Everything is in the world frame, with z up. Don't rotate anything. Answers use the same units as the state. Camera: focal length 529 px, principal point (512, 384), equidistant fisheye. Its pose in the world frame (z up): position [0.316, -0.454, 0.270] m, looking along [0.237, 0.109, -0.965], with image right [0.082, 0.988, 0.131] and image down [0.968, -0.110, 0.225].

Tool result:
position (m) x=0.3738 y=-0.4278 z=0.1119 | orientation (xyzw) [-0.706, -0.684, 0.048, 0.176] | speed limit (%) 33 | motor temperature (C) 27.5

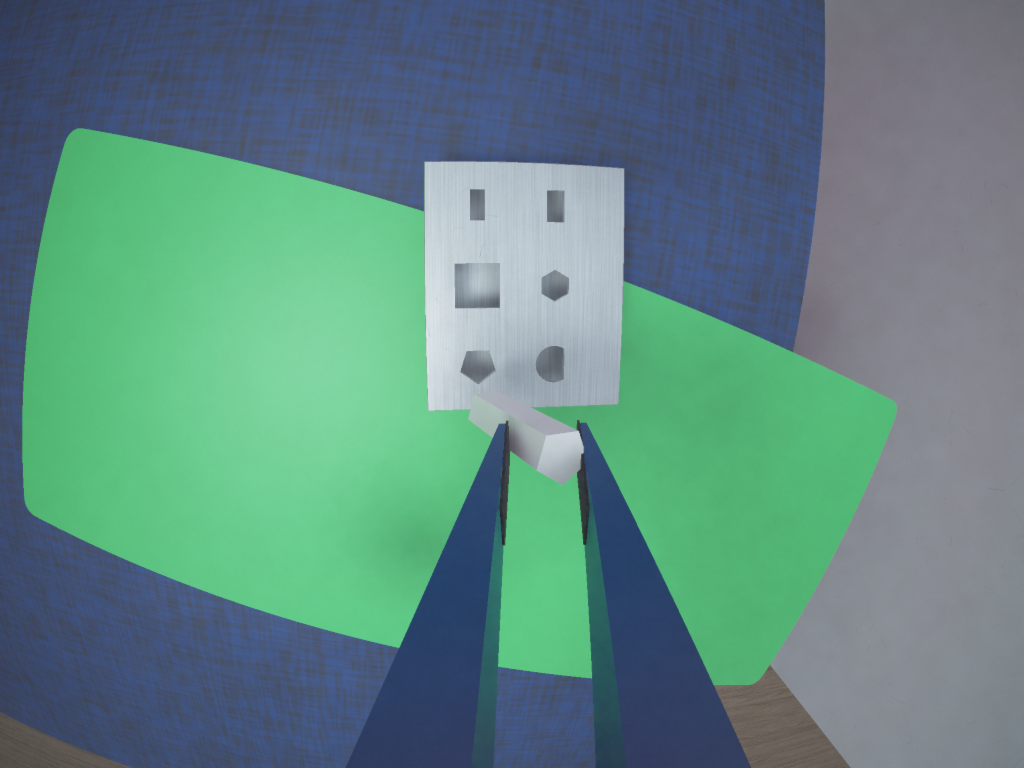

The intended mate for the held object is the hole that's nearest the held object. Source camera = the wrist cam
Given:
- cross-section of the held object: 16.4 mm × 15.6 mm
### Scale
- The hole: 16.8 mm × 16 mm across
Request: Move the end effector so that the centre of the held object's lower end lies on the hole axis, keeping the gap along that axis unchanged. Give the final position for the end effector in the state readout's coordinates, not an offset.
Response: x=0.3635 y=-0.4279 z=0.1119
